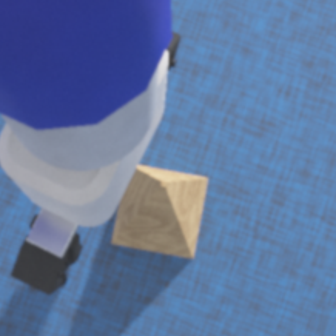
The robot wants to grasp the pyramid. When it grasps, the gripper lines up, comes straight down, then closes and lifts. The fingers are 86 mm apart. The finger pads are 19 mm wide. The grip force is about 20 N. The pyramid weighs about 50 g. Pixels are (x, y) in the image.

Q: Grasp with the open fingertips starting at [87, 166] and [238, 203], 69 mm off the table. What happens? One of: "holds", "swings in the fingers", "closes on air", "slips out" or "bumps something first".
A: holds
